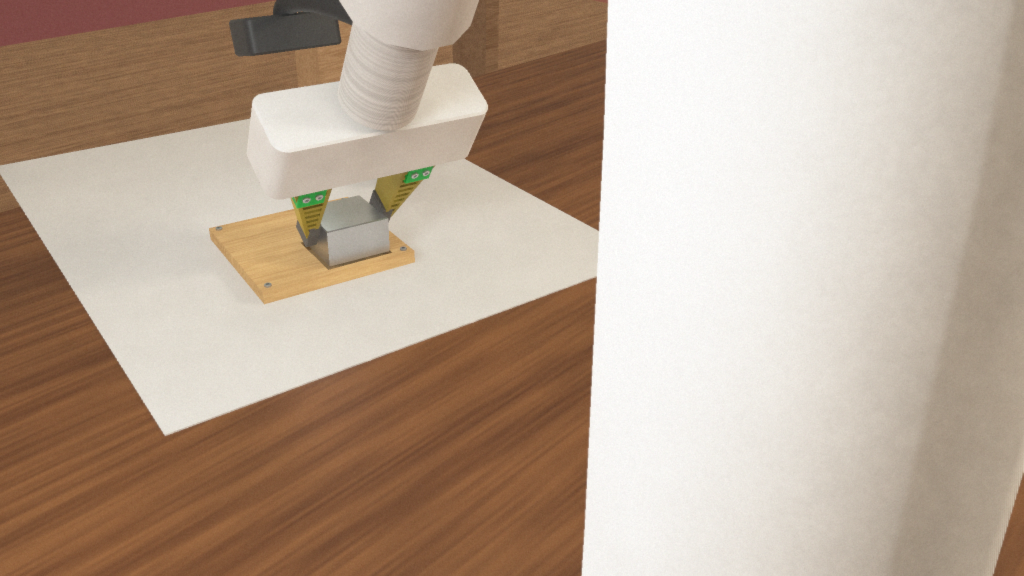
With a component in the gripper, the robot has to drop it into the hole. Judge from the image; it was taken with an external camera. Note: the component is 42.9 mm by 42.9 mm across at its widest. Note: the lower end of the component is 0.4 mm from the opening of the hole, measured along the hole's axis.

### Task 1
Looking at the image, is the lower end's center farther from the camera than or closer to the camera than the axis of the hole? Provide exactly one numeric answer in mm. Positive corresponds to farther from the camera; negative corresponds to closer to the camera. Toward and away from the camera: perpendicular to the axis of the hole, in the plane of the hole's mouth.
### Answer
0.1
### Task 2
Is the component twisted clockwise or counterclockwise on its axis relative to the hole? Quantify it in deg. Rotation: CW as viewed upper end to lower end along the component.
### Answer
0°
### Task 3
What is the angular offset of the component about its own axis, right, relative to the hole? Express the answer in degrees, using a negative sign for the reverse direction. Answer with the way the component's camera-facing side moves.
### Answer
0
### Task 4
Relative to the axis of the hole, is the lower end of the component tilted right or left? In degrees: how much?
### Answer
0°
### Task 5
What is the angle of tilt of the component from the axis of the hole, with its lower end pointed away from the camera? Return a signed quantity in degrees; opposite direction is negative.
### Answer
0
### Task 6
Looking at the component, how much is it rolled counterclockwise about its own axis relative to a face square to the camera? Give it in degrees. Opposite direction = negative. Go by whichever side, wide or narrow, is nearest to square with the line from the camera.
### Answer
23
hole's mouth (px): [346, 247]
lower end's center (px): [346, 246]
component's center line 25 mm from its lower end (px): [344, 213]
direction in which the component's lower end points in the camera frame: [-0.03, 0.87, 0.49]
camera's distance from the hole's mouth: 60.0 cm
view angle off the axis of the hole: 63°
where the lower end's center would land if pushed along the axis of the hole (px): [346, 247]
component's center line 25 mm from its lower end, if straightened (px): [343, 212]
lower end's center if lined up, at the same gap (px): [346, 246]
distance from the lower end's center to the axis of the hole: 0.3 mm
